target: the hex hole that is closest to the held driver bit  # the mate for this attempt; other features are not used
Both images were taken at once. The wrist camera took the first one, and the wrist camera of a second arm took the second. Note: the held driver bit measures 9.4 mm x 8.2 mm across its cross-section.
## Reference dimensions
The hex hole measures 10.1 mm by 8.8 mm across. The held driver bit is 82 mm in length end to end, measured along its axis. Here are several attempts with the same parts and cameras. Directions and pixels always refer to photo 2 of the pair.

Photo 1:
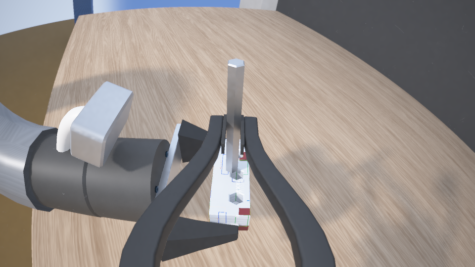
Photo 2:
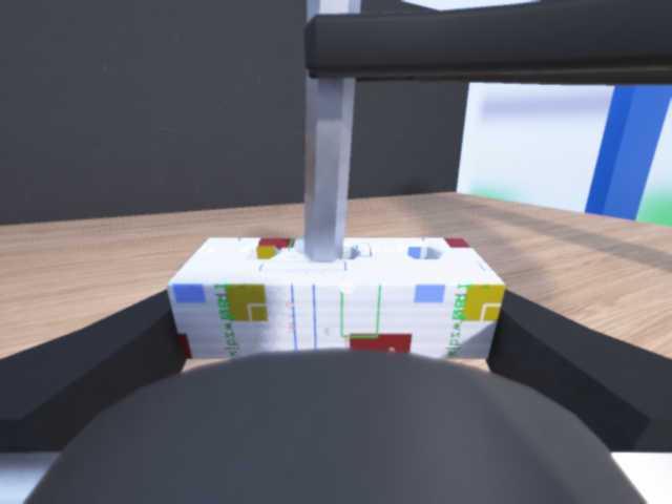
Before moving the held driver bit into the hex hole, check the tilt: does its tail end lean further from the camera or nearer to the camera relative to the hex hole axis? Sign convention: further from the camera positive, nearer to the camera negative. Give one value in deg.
0
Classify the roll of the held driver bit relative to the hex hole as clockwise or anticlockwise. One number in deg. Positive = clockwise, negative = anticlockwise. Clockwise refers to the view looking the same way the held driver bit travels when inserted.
-2
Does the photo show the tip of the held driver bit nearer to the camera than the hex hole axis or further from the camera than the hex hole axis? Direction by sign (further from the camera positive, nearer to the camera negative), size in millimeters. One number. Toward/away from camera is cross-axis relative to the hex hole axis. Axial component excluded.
-3.7

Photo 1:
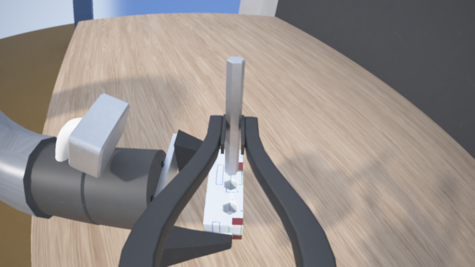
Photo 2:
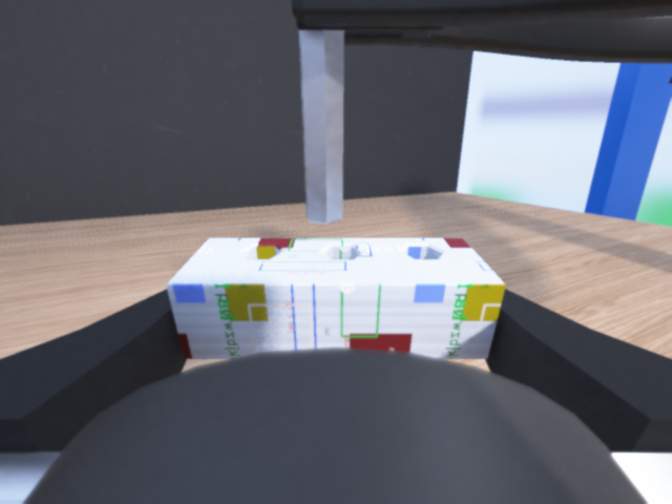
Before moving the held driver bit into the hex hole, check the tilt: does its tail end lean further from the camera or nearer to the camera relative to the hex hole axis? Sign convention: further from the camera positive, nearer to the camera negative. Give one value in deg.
0
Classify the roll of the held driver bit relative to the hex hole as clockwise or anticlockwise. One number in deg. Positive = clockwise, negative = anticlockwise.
20

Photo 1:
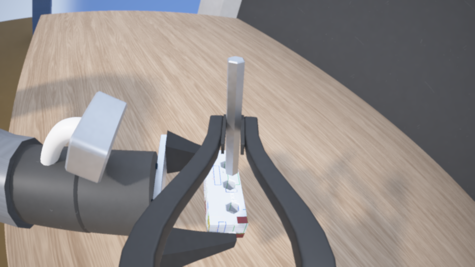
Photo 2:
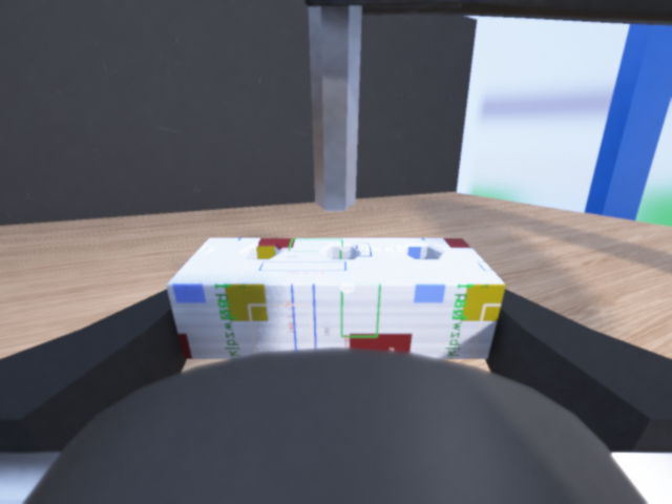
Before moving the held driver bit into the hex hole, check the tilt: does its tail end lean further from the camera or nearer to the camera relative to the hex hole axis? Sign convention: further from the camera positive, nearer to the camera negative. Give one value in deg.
-7
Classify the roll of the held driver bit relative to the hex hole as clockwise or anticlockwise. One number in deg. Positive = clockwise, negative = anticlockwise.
0
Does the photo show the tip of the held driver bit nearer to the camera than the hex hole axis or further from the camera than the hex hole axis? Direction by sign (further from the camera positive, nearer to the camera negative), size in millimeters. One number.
0.0

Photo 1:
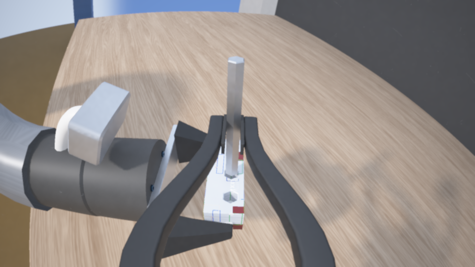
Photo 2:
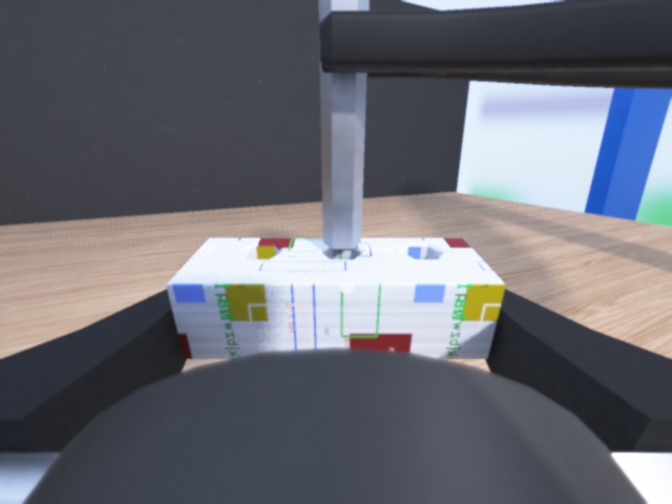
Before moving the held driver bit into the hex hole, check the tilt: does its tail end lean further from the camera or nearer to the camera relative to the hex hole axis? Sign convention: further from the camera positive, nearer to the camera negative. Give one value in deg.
0
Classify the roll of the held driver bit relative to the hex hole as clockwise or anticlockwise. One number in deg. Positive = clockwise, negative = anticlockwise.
0
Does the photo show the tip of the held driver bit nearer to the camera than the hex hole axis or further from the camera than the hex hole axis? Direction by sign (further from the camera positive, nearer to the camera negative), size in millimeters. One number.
0.0

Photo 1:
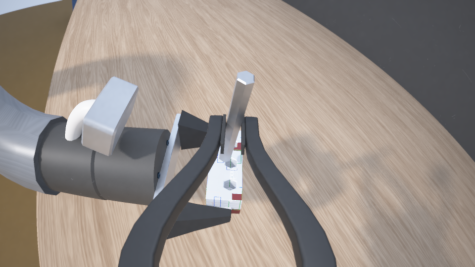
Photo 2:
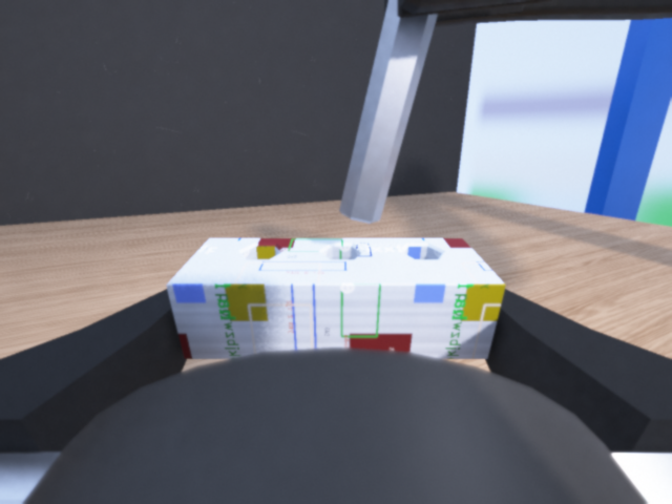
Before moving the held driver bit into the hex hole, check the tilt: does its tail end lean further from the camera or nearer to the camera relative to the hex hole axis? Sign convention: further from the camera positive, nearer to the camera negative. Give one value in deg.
6
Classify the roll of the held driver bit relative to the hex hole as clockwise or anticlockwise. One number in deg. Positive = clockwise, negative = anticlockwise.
0
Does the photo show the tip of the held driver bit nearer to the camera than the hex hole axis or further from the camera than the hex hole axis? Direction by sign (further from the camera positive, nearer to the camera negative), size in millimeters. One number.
-5.1

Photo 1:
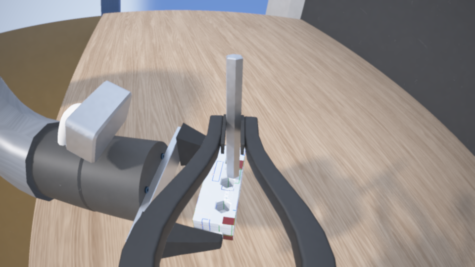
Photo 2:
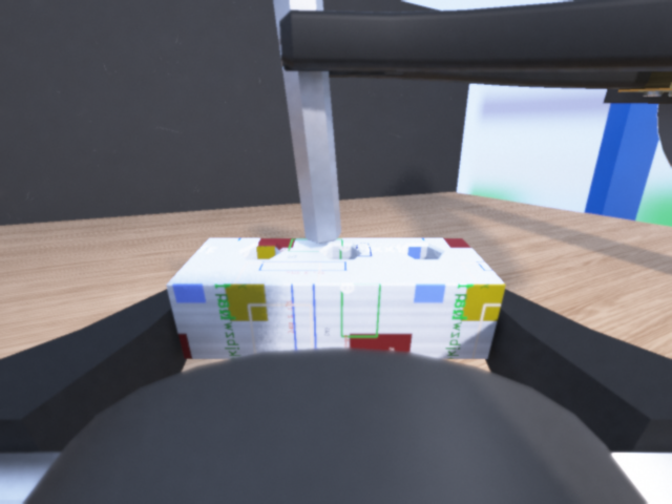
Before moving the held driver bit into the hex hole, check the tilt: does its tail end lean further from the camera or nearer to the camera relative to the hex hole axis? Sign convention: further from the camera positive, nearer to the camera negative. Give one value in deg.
-2
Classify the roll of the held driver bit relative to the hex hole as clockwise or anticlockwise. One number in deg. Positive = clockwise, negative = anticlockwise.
-15
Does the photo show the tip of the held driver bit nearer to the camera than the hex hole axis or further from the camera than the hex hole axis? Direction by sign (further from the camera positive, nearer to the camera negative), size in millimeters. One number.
2.7
